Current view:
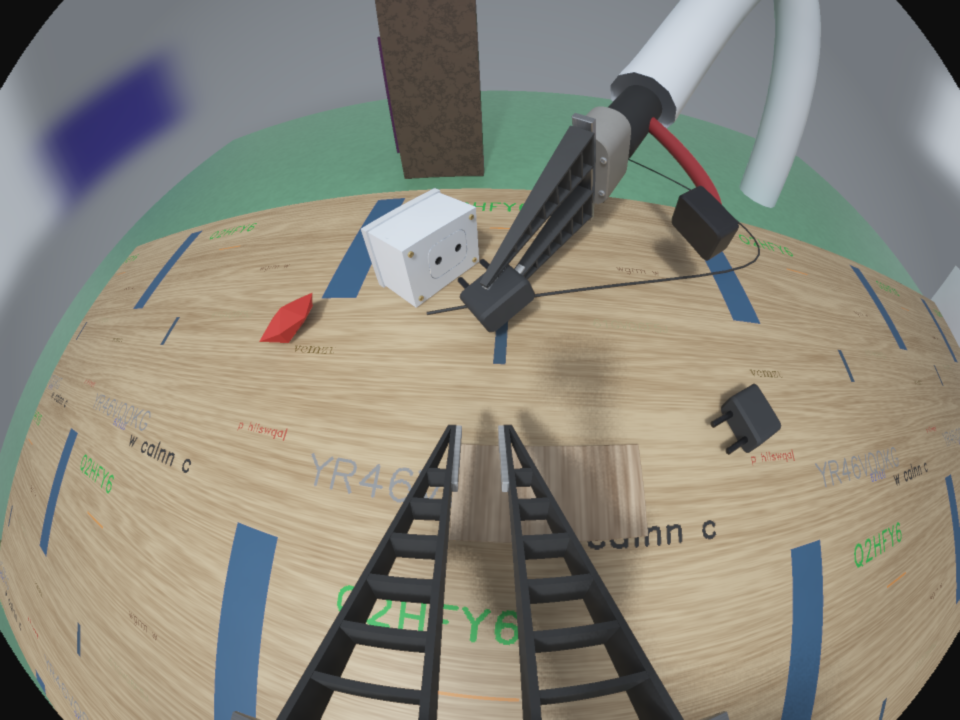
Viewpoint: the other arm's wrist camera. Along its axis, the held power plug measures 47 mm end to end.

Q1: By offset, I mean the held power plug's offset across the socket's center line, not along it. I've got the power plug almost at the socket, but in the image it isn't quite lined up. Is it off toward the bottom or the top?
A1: bottom

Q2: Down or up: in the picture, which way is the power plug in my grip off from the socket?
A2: down

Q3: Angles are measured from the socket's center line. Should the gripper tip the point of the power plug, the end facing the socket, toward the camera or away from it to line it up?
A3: Toward the camera

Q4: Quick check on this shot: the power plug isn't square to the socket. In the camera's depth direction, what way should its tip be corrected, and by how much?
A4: Toward the camera, 16°

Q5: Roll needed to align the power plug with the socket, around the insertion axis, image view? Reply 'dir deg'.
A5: cw 21

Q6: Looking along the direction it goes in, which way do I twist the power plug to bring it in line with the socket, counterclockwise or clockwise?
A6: Twist it 21° clockwise.

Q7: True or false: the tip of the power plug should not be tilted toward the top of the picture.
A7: True

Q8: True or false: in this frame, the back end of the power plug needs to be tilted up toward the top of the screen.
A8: True
